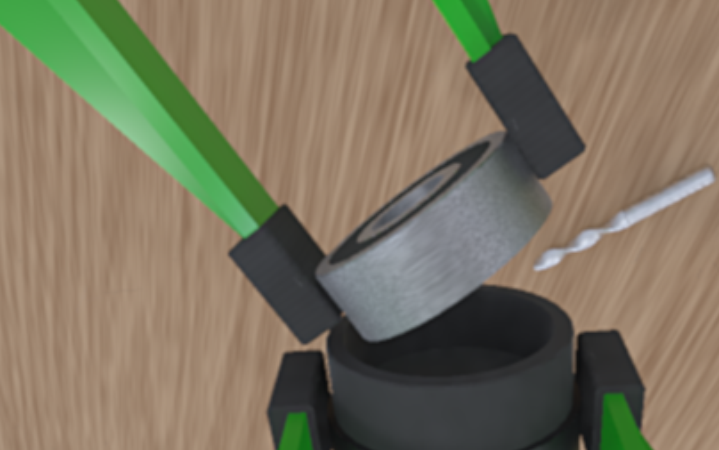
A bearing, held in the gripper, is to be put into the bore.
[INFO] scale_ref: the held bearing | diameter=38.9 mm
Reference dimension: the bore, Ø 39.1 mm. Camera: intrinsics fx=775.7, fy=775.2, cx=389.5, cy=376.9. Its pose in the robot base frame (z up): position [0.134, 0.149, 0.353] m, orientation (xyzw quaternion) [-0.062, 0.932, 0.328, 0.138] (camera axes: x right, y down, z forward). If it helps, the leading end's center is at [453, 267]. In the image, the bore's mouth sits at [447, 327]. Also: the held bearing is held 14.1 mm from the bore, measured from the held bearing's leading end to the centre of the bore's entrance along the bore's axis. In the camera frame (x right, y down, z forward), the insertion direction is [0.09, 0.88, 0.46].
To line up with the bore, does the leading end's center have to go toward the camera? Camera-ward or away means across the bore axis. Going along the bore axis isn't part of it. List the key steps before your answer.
Leading end at [453, 267], bore at [447, 327]
Gap along the axis ≈ 14.1 mm
Pushed straight in, it lands at [457, 341]
Its miss has a component of 14.5 px toward the camera
Scale that way ≈ 2.3 px/mm
Offset = 14.5 / 2.3 = 6.3 mm
Answer: no
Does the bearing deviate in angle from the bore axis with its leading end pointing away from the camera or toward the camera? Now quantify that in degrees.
toward, 5°
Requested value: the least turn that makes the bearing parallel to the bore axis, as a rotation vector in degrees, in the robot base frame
[4, 5, -31]
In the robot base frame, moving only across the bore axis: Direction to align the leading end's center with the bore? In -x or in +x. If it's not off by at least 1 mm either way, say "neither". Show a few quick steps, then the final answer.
Move right ≈ -1.7 mm, along [-0.95, -0.12, -0.27]
Move away from the camera ≈ 6.3 mm, along [0.24, 0.19, -0.95]
x: -1.7 × -0.95 + 6.3 × 0.24 = 3.1 mm
Answer: +x
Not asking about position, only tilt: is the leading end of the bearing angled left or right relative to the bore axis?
right
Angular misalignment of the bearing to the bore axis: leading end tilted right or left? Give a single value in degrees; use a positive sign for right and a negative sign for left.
32
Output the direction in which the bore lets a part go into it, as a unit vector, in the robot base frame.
[-0.17, 0.97, 0.15]
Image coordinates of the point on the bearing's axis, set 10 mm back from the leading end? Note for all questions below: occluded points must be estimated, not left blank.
[419, 219]
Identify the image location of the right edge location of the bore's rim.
[553, 320]
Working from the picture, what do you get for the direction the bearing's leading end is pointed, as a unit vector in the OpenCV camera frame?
[0.59, 0.75, 0.29]
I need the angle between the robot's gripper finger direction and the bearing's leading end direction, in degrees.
0°
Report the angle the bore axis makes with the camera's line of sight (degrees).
66°
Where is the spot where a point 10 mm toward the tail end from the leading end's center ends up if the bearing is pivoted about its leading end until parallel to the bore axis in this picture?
[450, 209]
